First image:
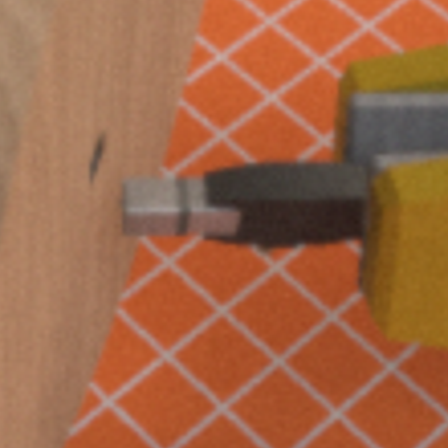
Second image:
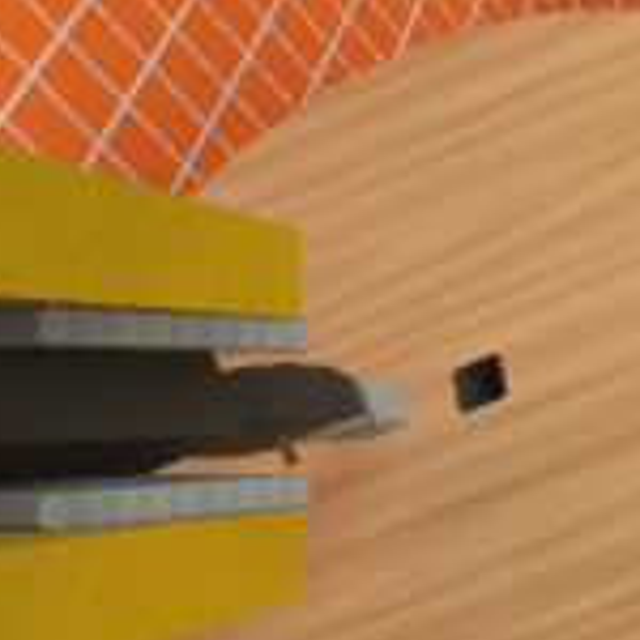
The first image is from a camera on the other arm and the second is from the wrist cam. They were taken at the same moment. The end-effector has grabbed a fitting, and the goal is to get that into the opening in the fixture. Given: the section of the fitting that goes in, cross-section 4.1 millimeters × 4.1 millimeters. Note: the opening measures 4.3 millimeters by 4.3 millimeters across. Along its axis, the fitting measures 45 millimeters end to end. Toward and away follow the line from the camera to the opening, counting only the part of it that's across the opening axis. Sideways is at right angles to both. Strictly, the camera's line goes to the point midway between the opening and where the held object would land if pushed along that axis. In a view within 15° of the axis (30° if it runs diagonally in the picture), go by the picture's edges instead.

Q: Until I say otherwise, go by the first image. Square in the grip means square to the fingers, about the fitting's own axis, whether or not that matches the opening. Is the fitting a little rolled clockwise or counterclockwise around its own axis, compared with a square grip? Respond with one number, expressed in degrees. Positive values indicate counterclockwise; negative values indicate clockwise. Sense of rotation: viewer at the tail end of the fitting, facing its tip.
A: +23
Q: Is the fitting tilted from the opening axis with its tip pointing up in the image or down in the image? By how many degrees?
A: 16° down
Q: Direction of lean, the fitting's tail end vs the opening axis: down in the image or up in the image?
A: Up
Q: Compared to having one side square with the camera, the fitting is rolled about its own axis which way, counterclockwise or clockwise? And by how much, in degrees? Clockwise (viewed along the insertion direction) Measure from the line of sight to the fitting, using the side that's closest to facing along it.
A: Hard to tell from this view: somewhere between 56° clockwise and 13° clockwise. A closer look or another angle would help.
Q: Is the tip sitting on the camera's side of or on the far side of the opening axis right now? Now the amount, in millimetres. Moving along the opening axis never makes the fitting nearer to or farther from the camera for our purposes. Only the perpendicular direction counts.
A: 5.9 mm to the far side
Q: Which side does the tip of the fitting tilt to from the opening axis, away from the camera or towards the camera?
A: Towards
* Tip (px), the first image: [122, 207]
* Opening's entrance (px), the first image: [97, 157]
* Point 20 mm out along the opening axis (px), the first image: [313, 214]
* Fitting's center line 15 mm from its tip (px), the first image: [283, 204]
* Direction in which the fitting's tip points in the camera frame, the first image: [-1.00, 0.01, -0.03]
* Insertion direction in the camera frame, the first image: [-0.95, -0.25, 0.19]
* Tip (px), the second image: [380, 408]
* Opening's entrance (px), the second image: [479, 383]
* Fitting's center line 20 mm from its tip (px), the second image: [212, 412]
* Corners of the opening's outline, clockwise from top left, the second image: [450, 370], [499, 351], [508, 396], [459, 416]
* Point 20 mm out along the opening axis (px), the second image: [305, 297]
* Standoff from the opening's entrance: 2.7 mm
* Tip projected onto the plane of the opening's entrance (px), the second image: [402, 418]
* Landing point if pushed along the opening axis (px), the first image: [95, 199]
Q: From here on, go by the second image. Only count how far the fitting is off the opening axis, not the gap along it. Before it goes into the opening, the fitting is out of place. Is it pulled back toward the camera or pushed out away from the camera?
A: Pushed out
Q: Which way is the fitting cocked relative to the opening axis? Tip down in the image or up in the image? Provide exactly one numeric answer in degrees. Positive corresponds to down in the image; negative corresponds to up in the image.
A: -14
